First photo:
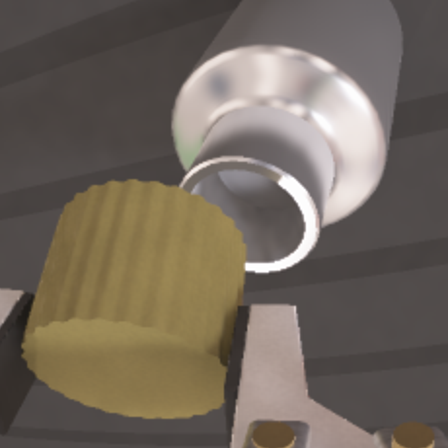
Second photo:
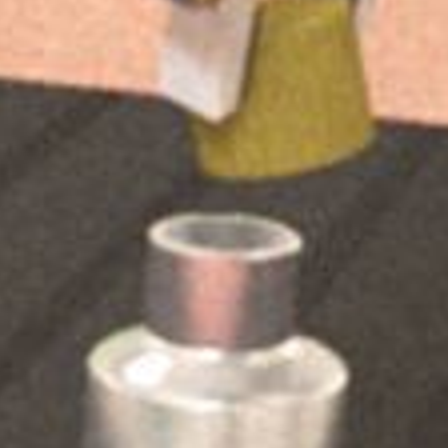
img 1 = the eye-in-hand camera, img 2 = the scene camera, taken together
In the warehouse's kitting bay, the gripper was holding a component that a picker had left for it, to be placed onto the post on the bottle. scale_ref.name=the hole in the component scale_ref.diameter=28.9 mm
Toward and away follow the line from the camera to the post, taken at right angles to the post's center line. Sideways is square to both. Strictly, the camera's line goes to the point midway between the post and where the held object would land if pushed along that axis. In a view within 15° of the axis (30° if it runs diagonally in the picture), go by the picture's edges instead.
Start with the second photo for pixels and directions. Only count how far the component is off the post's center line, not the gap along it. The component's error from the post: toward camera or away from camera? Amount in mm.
Away from camera, 8 mm.

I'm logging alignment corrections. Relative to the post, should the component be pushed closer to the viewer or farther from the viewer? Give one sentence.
It should be pushed closer to the viewer.

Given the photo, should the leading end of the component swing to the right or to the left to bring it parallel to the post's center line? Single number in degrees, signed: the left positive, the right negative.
+14

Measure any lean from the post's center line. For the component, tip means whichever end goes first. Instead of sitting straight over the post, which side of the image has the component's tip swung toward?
Right

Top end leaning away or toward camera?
toward

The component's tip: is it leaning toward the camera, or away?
away

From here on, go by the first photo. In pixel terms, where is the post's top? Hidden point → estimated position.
(245, 219)

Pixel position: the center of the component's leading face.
(151, 245)

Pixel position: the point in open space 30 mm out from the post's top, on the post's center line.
(197, 341)

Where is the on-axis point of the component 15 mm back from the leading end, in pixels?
(136, 320)

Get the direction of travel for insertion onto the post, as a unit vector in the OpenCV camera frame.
[0.19, -0.54, 0.82]

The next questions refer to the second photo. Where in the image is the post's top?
(225, 234)

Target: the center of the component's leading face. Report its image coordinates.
(287, 147)

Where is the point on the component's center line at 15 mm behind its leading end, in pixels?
(272, 69)

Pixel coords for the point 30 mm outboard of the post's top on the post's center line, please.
(234, 73)

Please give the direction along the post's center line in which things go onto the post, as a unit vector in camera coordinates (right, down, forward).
[-0.04, 0.96, 0.29]

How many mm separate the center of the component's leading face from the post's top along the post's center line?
15 mm

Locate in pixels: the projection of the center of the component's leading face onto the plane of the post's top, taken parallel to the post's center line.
(283, 226)

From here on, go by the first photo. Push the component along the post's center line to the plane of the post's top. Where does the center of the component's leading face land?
(179, 192)
